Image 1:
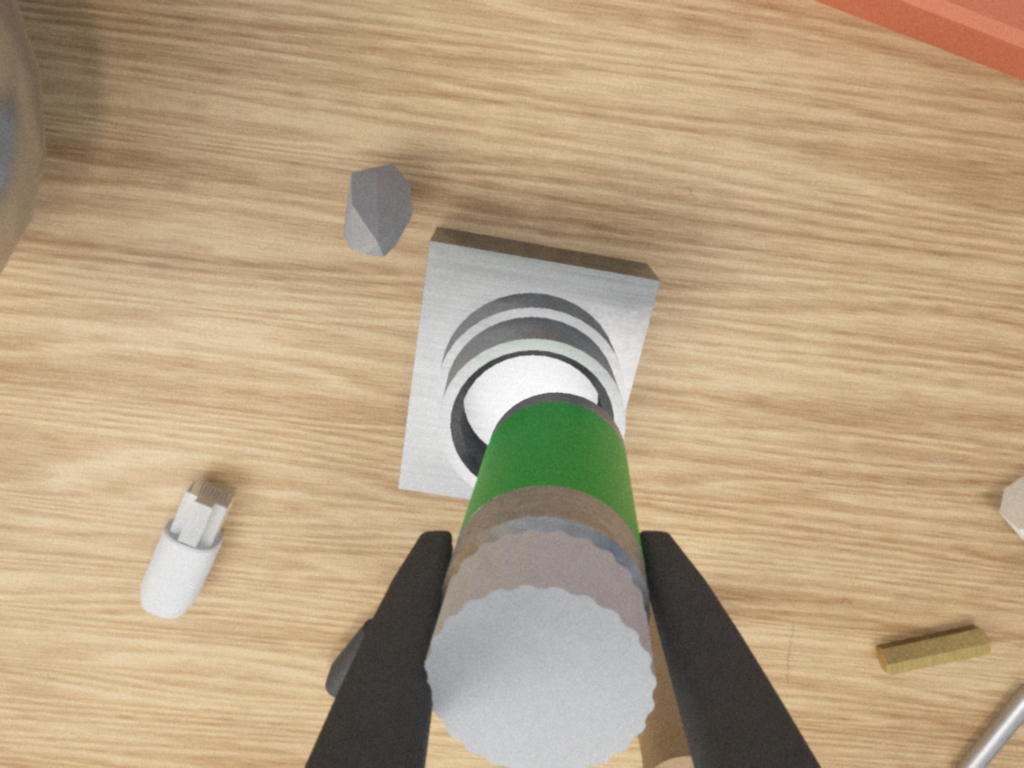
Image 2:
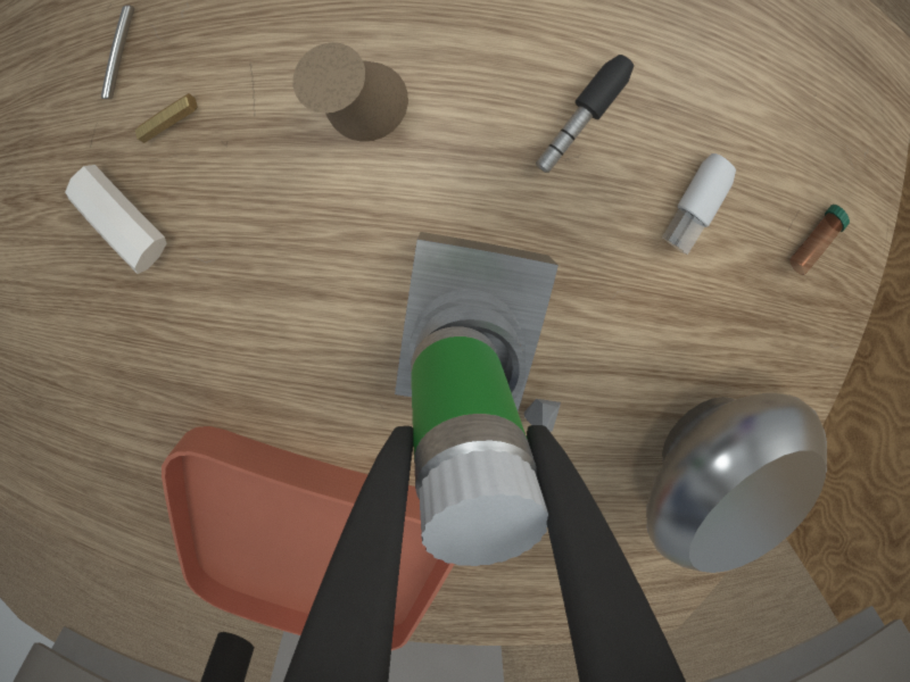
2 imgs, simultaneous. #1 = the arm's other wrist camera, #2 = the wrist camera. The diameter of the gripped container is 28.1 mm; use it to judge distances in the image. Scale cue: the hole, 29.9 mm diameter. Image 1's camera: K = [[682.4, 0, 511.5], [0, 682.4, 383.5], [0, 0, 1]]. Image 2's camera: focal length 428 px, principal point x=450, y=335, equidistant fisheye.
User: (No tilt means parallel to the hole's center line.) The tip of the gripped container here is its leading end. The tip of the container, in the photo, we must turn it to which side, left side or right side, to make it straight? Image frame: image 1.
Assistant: left
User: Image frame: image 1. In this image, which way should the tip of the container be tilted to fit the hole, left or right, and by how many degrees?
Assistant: Left, 5 degrees
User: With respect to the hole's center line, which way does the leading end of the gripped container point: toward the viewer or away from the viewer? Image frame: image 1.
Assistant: Away
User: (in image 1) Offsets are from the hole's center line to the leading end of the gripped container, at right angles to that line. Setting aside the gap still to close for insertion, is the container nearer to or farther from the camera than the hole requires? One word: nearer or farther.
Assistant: farther
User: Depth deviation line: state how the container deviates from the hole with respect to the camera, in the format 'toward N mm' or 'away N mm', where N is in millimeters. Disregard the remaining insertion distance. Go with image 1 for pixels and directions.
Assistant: away 5.6 mm
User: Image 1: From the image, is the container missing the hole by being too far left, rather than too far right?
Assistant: No
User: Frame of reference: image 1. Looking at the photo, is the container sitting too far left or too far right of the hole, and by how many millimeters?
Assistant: Too far right, 4.5 mm
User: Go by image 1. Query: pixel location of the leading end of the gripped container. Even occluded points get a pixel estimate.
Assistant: x=556, y=452
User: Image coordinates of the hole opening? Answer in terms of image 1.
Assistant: x=532, y=426
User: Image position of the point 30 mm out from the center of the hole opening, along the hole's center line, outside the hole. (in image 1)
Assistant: x=537, y=509
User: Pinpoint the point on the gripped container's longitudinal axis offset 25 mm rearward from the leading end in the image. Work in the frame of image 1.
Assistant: x=552, y=511
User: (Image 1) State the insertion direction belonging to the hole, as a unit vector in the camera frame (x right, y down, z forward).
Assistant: [0.00, -0.40, 0.92]
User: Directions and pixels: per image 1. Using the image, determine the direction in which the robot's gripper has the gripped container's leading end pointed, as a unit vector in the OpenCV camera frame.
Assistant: [0.09, -0.31, 0.95]
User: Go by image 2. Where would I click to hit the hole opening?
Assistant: x=469, y=373
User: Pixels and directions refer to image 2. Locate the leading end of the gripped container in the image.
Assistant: x=454, y=361
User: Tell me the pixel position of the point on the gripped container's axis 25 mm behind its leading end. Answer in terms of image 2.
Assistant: x=463, y=410
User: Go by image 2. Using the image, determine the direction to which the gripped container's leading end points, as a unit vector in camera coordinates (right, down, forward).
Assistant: [-0.09, -0.49, 0.87]
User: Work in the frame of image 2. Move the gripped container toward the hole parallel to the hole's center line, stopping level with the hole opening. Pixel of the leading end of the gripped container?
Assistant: x=454, y=359
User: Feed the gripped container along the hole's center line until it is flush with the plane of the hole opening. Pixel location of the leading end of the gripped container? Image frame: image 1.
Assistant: x=556, y=448
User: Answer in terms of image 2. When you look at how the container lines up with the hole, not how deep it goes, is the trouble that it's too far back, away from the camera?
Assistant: No
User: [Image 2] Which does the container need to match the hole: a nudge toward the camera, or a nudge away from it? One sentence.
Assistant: It needs a nudge away from the camera.
